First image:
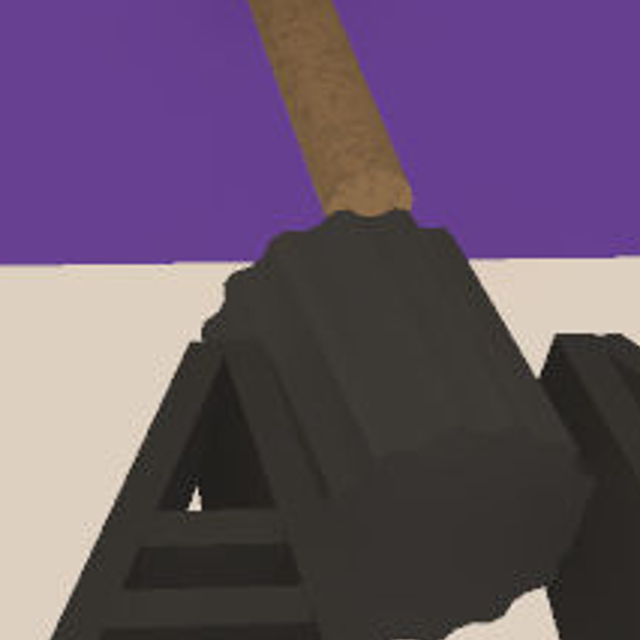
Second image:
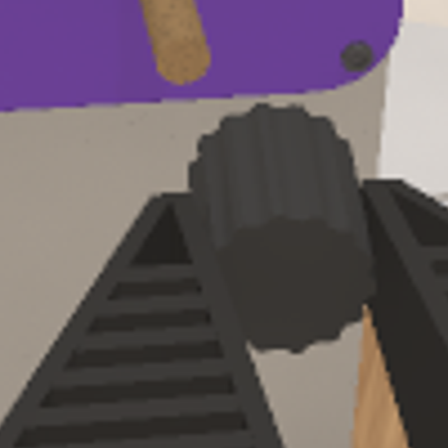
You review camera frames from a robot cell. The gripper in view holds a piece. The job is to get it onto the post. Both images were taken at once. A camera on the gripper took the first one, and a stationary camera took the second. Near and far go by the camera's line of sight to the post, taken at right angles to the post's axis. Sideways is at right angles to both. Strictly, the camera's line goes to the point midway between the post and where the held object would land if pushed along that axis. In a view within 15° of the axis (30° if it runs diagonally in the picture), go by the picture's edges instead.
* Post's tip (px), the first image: (369, 207)
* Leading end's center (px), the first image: (336, 324)
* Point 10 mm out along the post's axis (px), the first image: (404, 298)
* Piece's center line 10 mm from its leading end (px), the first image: (389, 432)
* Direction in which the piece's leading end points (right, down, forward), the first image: [-0.18, -0.73, 0.66]
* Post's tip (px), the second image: (183, 61)
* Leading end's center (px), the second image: (271, 171)
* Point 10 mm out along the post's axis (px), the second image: (198, 112)
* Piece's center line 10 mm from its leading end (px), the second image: (279, 229)
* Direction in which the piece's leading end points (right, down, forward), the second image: [-0.04, -0.59, 0.81]
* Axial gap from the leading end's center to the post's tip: 17 mm
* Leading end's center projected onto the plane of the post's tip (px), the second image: (243, 82)
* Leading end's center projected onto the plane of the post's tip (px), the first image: (282, 167)
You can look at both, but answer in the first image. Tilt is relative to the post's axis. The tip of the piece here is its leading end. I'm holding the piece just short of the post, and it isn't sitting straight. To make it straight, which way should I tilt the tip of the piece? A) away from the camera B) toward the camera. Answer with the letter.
A
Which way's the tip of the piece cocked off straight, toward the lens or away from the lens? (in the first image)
Toward
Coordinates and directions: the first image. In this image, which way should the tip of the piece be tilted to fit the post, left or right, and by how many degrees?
Right, 5 degrees
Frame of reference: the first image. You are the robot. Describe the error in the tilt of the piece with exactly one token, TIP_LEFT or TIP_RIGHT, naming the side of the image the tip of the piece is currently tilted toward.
TIP_LEFT
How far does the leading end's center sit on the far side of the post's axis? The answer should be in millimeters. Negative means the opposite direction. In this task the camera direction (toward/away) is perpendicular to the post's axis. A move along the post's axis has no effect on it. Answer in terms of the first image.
-6
